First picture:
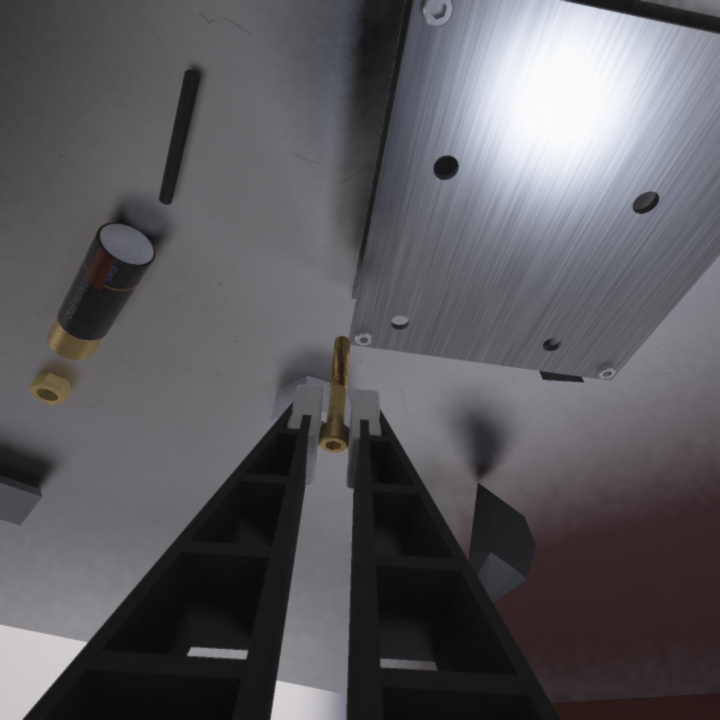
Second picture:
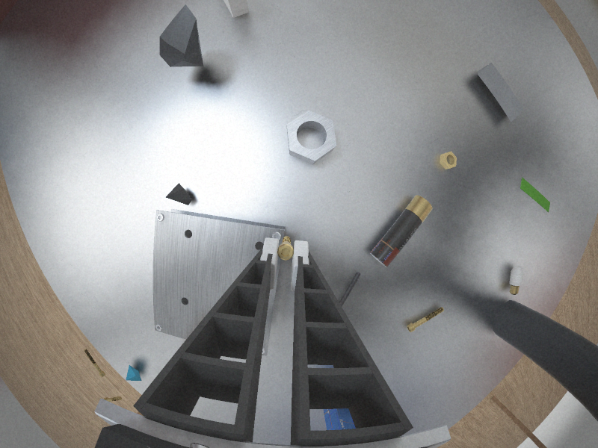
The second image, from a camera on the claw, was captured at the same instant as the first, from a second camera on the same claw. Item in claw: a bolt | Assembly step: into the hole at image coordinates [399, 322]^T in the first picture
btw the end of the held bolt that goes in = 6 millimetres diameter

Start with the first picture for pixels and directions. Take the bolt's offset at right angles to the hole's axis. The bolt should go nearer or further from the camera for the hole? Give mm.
Nearer, 5.7 mm.
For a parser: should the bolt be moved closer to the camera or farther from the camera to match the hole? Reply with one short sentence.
It should be moved closer to the camera.
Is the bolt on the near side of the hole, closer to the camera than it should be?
No
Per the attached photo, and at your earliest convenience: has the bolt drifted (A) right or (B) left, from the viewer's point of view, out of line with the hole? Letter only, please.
B
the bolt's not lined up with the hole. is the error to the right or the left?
to the left
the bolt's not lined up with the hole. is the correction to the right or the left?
to the right
